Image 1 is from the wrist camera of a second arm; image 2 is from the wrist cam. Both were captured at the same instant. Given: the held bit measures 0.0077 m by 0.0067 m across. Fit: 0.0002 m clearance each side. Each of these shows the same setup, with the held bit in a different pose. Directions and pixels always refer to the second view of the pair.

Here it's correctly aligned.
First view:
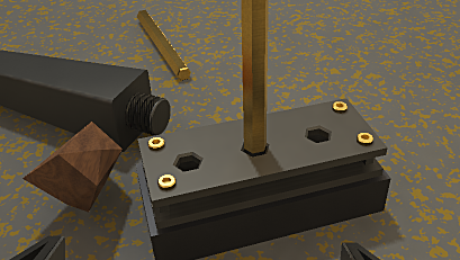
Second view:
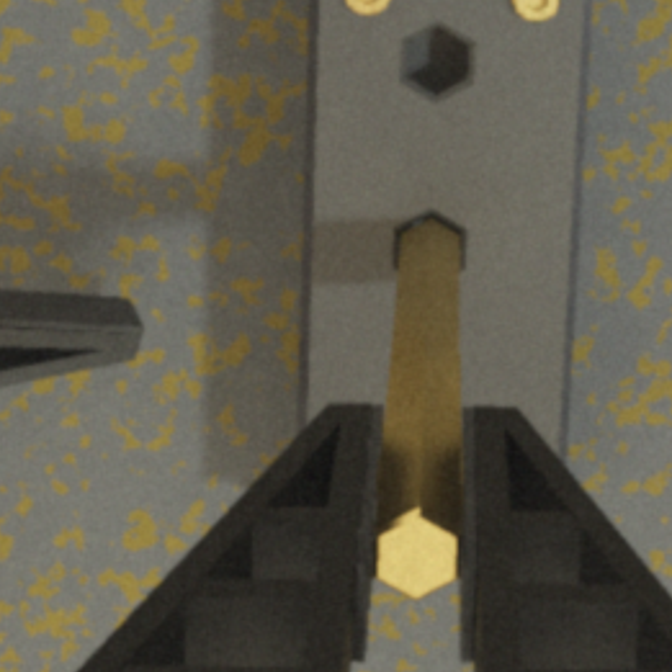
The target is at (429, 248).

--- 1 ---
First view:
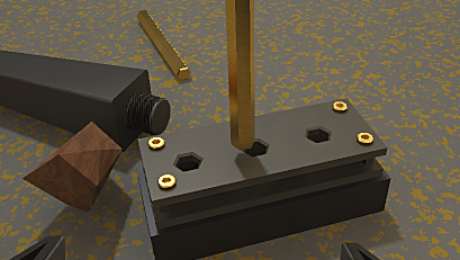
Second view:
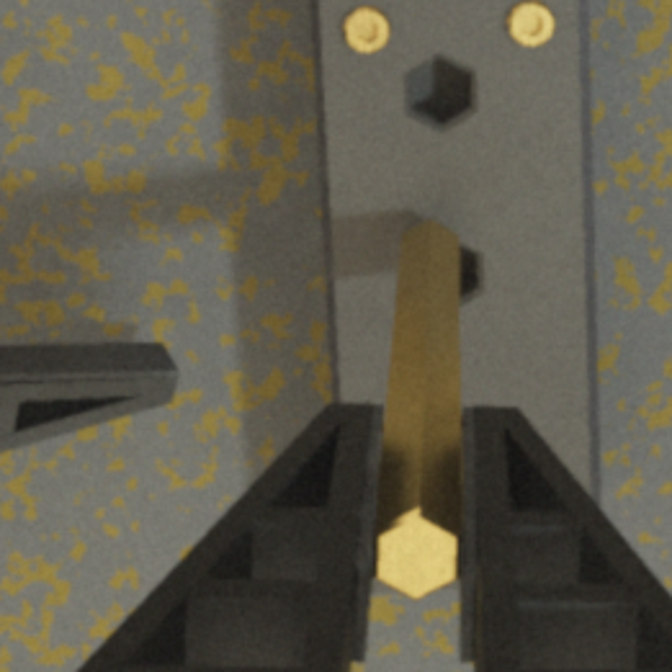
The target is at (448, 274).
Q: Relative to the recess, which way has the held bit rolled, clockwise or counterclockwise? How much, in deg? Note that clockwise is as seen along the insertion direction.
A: clockwise, 5°
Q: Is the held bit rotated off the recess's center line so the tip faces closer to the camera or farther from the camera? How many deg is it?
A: 0°
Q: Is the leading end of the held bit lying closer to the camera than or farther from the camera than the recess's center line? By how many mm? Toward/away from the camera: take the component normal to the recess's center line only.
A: closer, 5 mm
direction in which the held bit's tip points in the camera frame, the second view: [-0.07, -0.18, 0.98]
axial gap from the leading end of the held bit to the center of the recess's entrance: 4 mm

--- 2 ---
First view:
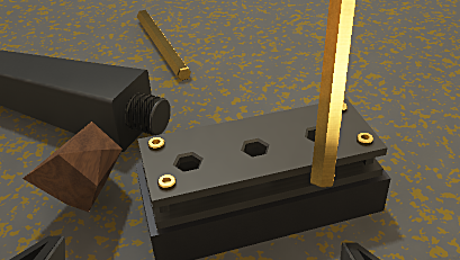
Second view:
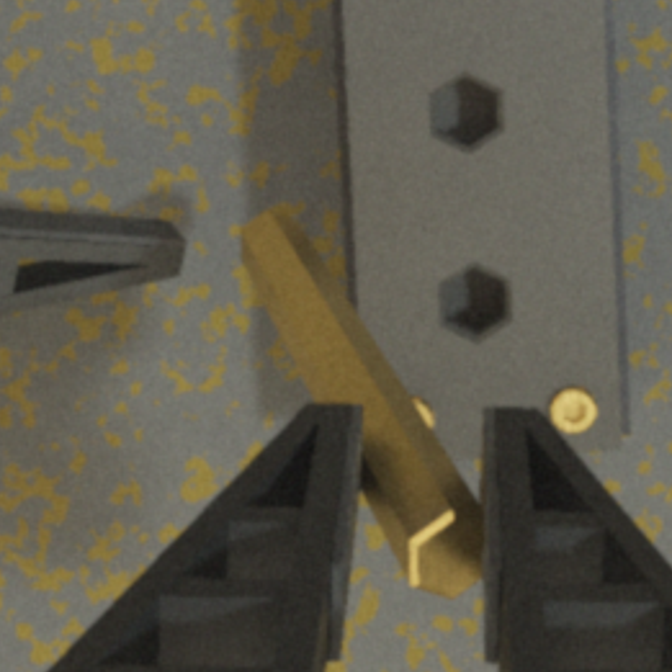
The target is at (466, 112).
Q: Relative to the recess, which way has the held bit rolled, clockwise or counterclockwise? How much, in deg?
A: clockwise, 1°
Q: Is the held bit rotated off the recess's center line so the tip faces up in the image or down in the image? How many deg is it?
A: up, 9°
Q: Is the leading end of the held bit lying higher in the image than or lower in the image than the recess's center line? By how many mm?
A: lower, 14 mm
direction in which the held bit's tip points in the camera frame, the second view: [-0.36, -0.21, 0.91]
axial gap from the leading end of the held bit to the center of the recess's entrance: 1 mm

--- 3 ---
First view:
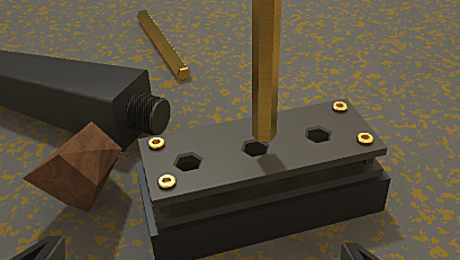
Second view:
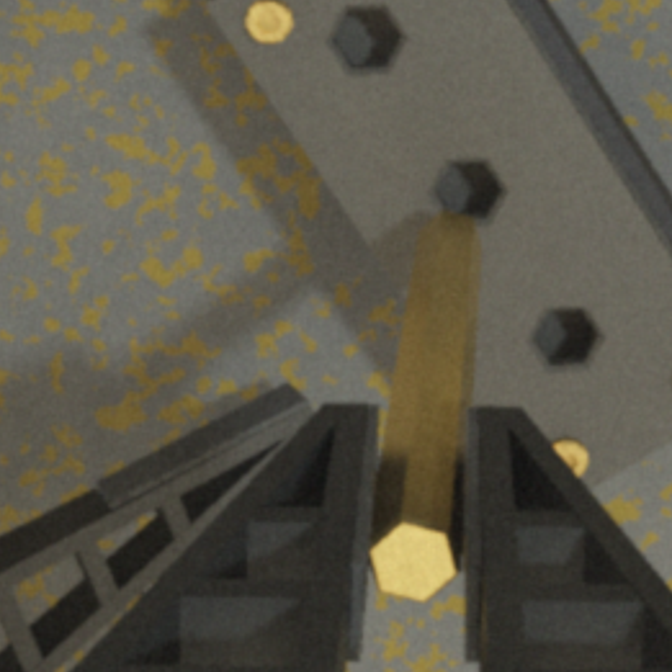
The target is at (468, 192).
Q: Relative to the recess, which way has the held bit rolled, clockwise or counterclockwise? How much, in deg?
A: clockwise, 19°
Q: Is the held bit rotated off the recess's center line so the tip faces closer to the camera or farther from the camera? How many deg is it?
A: closer, 1°
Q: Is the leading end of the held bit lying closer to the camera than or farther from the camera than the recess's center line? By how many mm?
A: farther, 3 mm
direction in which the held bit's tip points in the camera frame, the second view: [-0.04, -0.21, 0.98]
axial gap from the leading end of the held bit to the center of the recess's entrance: 7 mm

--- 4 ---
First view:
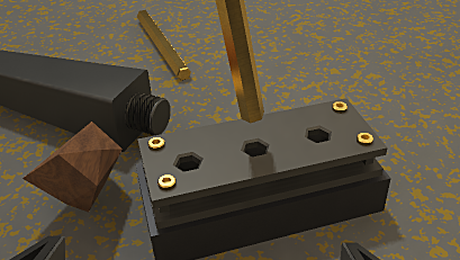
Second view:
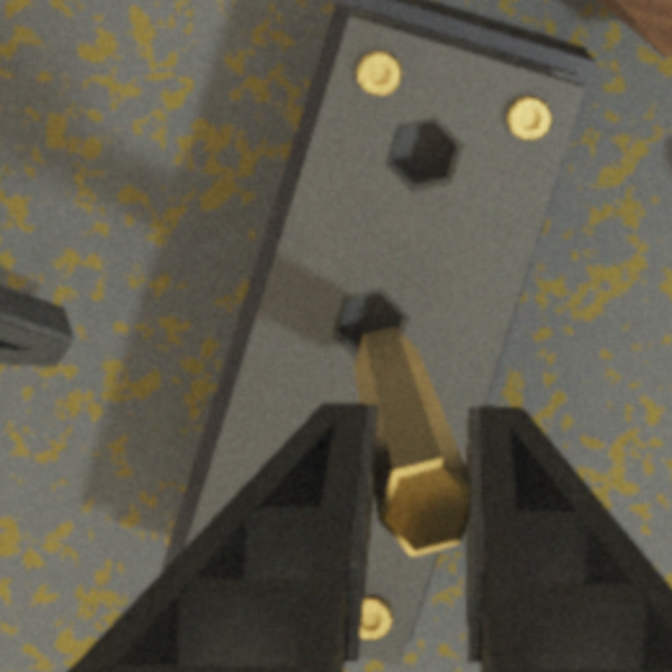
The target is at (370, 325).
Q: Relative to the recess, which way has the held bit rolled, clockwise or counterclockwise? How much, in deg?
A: 0°
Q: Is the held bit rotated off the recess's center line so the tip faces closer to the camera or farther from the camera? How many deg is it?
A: farther, 8°
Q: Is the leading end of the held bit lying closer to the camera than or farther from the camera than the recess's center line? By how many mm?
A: farther, 1 mm
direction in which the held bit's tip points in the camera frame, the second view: [-0.16, 0.04, 0.99]
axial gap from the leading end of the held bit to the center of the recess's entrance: 11 mm
